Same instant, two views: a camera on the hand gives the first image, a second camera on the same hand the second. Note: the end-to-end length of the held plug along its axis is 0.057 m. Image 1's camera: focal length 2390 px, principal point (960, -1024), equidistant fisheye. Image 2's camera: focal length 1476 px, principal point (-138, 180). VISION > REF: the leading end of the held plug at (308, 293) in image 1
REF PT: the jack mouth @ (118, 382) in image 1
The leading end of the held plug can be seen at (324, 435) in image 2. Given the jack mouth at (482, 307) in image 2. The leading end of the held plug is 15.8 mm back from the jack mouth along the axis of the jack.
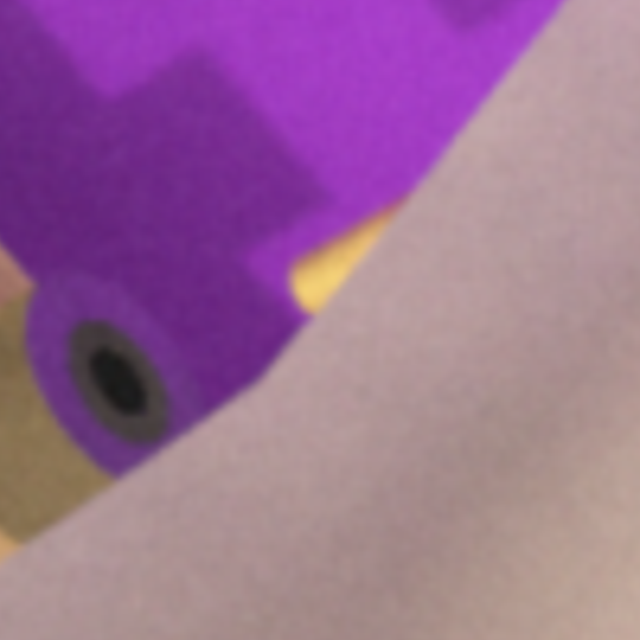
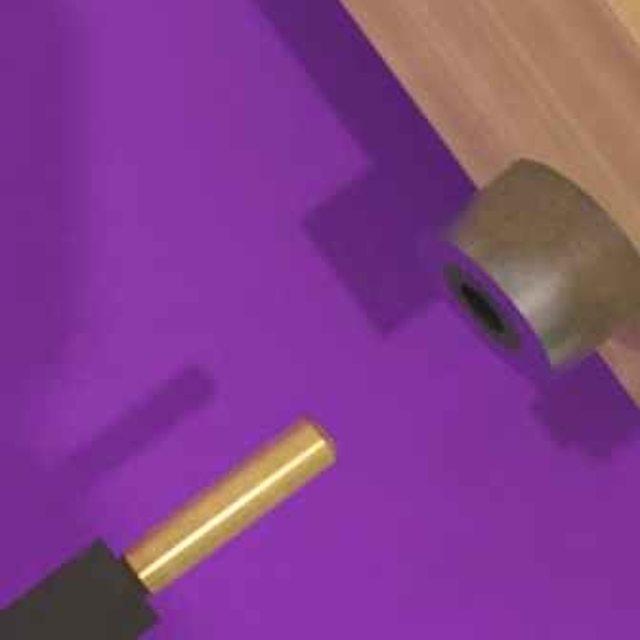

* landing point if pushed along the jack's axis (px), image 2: (495, 309)
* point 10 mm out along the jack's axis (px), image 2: (376, 385)
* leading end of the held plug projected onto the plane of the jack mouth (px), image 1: (106, 405)
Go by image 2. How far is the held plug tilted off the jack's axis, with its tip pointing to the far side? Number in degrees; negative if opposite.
0
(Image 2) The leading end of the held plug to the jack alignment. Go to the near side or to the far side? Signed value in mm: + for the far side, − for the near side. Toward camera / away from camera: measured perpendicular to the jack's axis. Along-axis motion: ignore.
+2.4
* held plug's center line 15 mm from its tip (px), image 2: (163, 554)
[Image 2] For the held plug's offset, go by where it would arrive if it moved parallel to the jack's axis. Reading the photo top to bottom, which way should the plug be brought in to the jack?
Toward the top
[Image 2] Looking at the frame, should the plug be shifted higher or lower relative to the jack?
Higher
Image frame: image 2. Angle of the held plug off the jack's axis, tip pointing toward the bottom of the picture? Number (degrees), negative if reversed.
0
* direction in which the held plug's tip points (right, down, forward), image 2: [0.81, -0.59, 0.00]
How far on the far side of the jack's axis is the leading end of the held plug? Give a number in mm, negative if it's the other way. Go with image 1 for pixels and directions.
-2.3
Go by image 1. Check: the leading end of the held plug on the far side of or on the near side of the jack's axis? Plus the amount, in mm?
2.3 mm to the near side
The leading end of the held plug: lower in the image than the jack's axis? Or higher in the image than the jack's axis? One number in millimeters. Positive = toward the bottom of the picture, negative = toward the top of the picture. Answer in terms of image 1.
+0.9
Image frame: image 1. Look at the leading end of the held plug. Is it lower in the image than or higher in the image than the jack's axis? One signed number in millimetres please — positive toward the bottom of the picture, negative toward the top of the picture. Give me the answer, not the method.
+0.9
